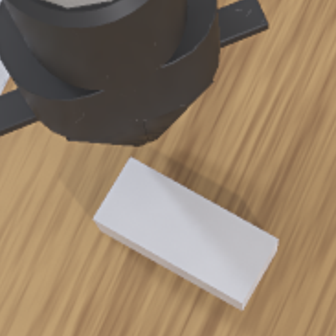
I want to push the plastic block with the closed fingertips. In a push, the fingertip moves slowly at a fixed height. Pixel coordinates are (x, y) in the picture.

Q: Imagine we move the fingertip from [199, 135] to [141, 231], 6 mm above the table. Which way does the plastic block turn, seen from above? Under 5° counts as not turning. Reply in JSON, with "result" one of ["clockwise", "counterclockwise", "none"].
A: {"result": "counterclockwise"}
